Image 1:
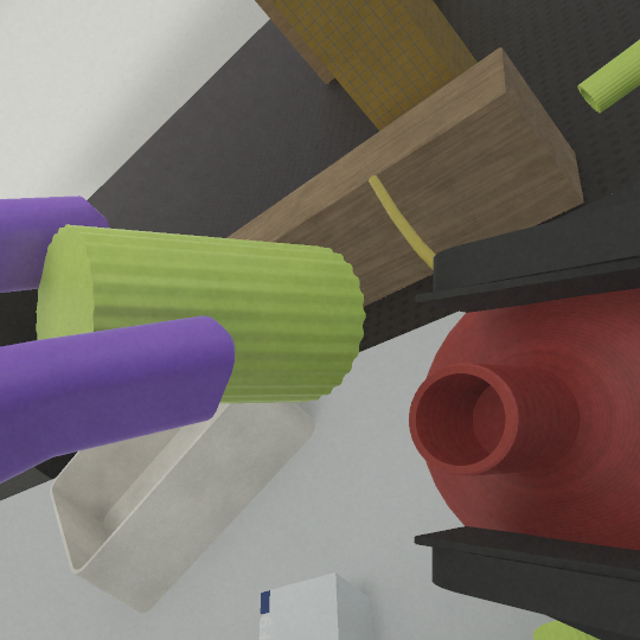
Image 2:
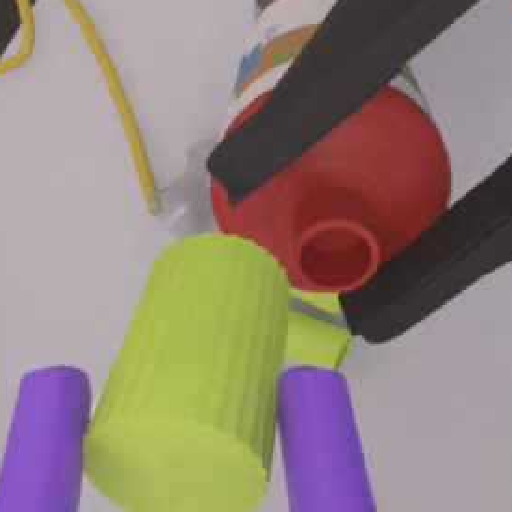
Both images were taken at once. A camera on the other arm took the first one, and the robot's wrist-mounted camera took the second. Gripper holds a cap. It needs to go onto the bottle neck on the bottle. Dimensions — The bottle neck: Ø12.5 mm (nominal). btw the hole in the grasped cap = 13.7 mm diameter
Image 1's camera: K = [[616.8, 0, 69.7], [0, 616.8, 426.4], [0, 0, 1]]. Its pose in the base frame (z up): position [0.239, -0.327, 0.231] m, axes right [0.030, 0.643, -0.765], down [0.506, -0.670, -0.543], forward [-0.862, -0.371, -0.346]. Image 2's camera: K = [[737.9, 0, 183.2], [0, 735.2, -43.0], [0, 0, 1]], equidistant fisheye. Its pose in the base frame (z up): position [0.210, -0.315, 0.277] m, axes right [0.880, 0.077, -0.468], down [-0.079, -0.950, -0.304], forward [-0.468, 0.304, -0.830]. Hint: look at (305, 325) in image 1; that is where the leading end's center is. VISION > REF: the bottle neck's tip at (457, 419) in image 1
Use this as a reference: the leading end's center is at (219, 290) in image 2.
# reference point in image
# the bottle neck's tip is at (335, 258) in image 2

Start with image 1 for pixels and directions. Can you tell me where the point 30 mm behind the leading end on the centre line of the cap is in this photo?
(67, 318)
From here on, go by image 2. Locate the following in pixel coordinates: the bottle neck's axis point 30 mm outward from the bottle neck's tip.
(342, 401)
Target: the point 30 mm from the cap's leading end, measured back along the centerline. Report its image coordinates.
(173, 469)
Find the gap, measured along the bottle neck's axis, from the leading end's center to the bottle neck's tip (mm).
12 mm
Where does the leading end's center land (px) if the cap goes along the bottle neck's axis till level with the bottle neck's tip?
(228, 244)
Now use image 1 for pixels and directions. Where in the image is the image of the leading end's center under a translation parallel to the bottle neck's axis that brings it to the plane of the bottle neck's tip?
(377, 331)
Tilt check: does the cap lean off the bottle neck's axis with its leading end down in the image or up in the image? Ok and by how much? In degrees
Up, 2°
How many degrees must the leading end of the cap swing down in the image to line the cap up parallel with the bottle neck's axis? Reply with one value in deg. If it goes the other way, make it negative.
2
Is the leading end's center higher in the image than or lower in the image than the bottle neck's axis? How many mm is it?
Higher, 10 mm
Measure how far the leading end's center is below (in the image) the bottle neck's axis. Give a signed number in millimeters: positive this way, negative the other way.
-10
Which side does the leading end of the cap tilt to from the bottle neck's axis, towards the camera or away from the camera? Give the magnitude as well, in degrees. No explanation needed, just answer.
Towards, 3°
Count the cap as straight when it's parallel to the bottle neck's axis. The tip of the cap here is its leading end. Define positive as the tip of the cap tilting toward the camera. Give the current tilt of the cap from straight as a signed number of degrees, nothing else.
3
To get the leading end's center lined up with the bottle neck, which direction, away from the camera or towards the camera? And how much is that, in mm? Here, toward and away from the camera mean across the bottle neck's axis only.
Towards, 12 mm
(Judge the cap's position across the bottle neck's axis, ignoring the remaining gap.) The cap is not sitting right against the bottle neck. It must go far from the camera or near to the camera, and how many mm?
Near to the camera, by 12 mm.
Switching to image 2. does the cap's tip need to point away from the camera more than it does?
yes
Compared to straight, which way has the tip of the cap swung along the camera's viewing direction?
Toward the camera
